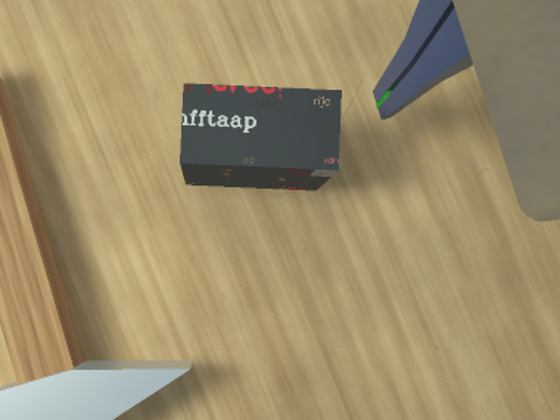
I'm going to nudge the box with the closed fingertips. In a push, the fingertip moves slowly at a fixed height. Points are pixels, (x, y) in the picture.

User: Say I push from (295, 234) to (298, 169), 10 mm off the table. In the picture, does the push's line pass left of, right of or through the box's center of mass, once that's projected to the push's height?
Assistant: Right of it

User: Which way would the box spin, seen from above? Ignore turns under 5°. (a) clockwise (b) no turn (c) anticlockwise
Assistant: c
